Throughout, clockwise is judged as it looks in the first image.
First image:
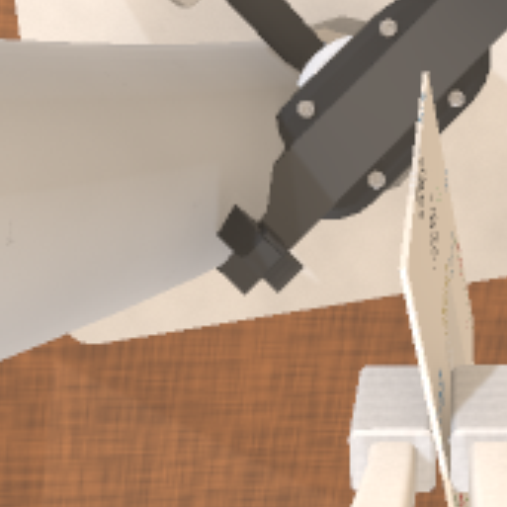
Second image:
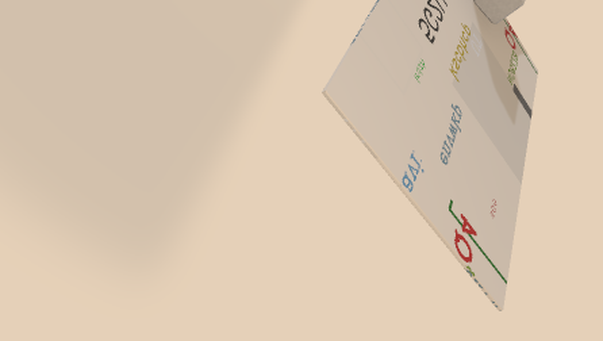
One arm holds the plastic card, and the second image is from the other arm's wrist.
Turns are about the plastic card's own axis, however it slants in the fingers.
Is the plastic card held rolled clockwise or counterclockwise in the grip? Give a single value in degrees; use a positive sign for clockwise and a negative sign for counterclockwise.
-9

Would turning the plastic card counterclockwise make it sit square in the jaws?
no
